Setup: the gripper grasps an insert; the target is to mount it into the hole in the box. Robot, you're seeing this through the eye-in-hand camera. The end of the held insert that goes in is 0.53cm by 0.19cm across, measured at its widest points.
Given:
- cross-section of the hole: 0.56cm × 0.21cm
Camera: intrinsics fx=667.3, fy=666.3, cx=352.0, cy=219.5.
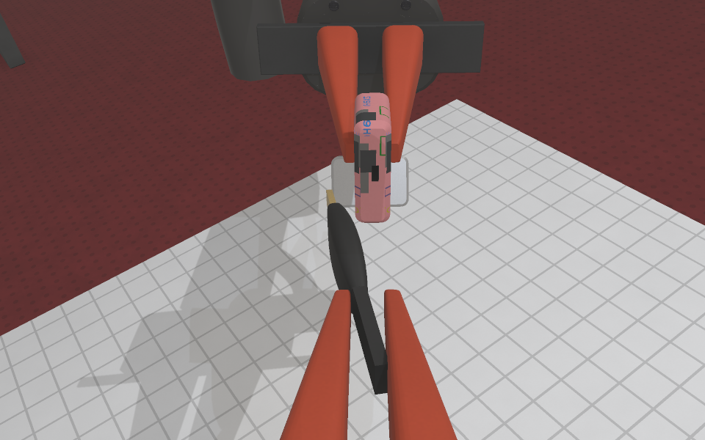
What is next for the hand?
Tilt the insert's rear end 10.6 degrees to the left, pivoting on its tip. Move the insert 14 mm to the right and 4 mm toward the viewer. Then push it straight in.

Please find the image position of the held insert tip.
[329, 196]

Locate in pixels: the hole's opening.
[375, 173]

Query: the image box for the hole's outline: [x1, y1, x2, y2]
[371, 165, 378, 181]

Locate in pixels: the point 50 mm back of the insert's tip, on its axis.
[357, 294]

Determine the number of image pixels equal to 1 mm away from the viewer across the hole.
2.8

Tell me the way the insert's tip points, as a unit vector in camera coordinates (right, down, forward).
[-0.17, -0.51, 0.84]

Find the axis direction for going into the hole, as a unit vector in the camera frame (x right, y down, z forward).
[0.02, -0.53, 0.85]

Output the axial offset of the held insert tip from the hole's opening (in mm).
9 mm

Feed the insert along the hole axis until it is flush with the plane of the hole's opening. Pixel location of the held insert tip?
[330, 182]

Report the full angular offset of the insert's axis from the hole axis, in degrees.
10.7 degrees
